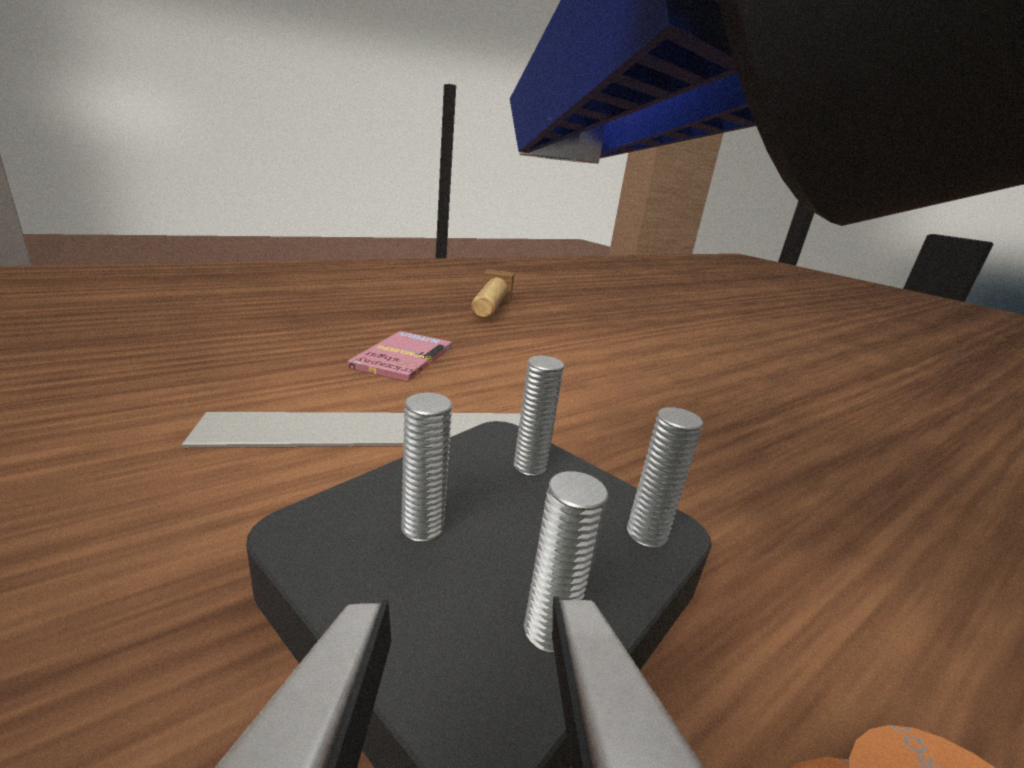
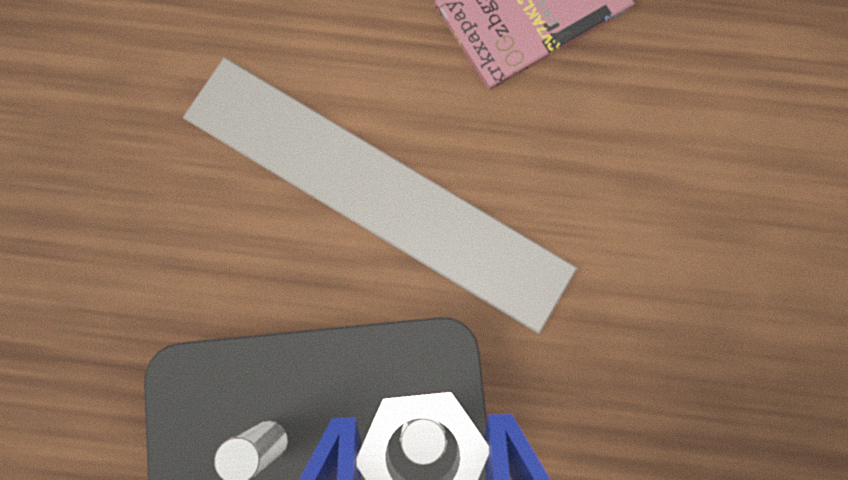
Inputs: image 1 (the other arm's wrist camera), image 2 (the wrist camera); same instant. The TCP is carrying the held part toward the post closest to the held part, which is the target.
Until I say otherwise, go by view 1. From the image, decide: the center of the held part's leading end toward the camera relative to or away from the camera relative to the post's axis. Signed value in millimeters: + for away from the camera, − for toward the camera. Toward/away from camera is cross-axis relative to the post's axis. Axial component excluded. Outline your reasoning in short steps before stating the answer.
Leading end at (558,159), post at (546,362)
Gap along the axis ≈ 57.9 mm
Pushed straight on, it lands at (531,355)
Its miss has a component of 4.2 px away from the camera
Scale that way ≈ 1.11 px/mm
Offset = 4.2 / 1.11 = 3.8 mm
Answer: 3.8

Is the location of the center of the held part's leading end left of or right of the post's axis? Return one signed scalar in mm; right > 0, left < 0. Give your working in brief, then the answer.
Leading end at (558,159), post at (546,362)
Gap along the axis ≈ 57.9 mm
Pushed straight on, it lands at (531,355)
Its miss has a component of 15.6 px left
Scale that way ≈ 3.14 px/mm
Offset = 15.6 / 3.14 = 5.0 mm
Answer: -5.0

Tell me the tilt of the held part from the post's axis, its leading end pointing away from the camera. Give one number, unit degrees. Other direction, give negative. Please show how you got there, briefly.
If it were straight, the held part would be seen about 91° from end-on
It's seen about 91° from end-on
Its rear end leans 91 - 91 = 0°
Answer: 0
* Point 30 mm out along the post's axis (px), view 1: (560,266)
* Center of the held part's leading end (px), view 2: (422,447)
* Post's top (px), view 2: (423,441)
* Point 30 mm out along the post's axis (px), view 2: (424,459)
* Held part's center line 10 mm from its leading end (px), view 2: (422,455)
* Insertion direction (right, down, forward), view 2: [0.00, 0.15, 0.99]
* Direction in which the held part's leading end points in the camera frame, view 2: [0.00, 0.15, 0.99]
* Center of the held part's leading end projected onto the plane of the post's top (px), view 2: (422,416)

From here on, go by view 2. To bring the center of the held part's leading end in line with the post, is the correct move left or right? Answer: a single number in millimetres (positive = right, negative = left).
0.4

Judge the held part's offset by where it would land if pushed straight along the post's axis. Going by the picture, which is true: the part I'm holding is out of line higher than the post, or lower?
higher
